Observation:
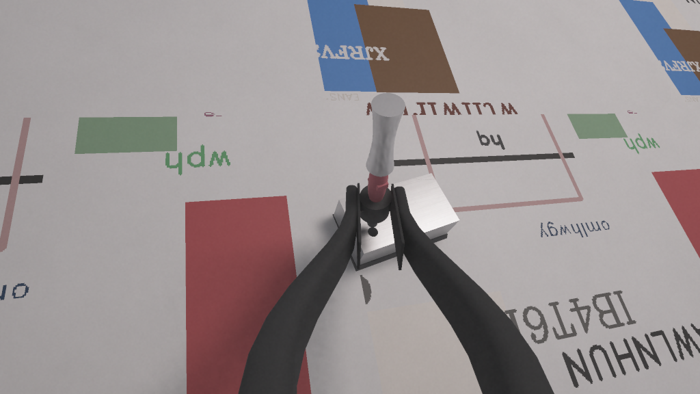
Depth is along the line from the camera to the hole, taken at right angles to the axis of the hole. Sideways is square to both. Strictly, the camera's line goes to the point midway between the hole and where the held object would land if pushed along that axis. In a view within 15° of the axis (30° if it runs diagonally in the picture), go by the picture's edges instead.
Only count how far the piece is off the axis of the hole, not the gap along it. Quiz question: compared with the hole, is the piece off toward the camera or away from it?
Away from it

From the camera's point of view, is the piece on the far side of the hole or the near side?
The far side

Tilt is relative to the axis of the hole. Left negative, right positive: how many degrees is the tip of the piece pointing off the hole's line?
10°

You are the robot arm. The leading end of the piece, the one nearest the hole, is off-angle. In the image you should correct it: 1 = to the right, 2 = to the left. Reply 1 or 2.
2

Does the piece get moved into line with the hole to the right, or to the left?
right

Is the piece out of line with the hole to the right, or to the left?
left

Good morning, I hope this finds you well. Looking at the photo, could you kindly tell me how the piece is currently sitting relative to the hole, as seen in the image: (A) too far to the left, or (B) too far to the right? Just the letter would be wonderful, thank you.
A
